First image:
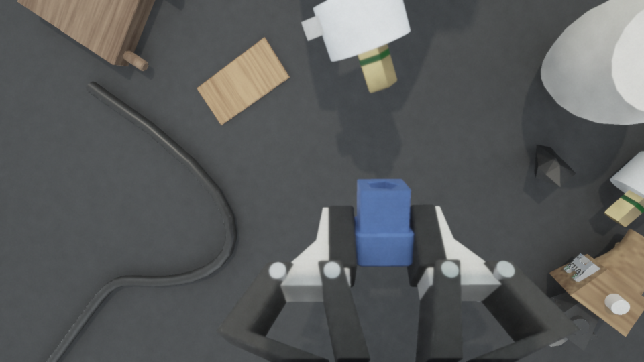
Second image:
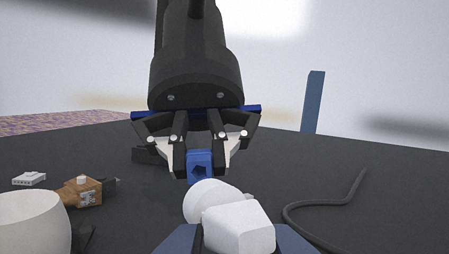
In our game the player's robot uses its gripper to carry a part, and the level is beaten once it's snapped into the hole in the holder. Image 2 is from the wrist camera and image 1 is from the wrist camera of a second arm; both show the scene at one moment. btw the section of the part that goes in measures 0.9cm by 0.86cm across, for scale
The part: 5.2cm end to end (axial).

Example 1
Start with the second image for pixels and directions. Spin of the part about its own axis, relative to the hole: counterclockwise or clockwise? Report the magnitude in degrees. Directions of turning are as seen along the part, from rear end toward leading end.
clockwise, 3 degrees

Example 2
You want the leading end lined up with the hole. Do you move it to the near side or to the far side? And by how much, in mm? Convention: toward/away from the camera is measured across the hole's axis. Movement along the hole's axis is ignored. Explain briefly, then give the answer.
The second image: leading end at (200, 197), hole at (199, 172)
The first image: leading end at (381, 86), hole at (382, 184)
Let g be the gap along the axis, d the offset away from the second image's camera, and s the offset to the right in the second image
s ≈ 0.9 mm
In the second image it looks 11.4 mm out along the axis: 0.35 g + 0.94 d - 0.01 s = 11.4
In the first image it looks 28.7 mm out along the axis: 0.97 g + 0.26 d - 0.01 s = 28.7
Solving: g = 29.3 mm, d = 1.2 mm
Final answer: near side, 1.2 mm

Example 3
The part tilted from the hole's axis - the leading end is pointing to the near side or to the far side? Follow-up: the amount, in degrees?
far side, 12 degrees

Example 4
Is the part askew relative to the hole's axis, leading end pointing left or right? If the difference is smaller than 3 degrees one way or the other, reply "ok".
left
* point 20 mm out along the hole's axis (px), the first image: (384, 119)
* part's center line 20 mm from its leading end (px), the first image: (360, 16)
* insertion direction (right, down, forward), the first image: [0.02, 0.97, 0.25]
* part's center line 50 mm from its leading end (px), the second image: (254, 240)
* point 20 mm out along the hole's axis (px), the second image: (198, 186)
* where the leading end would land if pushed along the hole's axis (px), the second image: (200, 174)
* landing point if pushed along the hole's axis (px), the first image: (379, 183)
